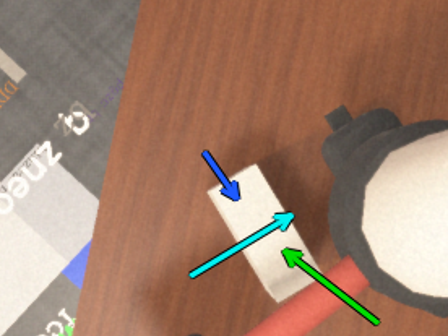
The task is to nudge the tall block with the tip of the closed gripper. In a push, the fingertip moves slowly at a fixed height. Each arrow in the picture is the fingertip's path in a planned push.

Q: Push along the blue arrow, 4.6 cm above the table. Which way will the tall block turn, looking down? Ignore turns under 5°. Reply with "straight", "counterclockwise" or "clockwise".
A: straight
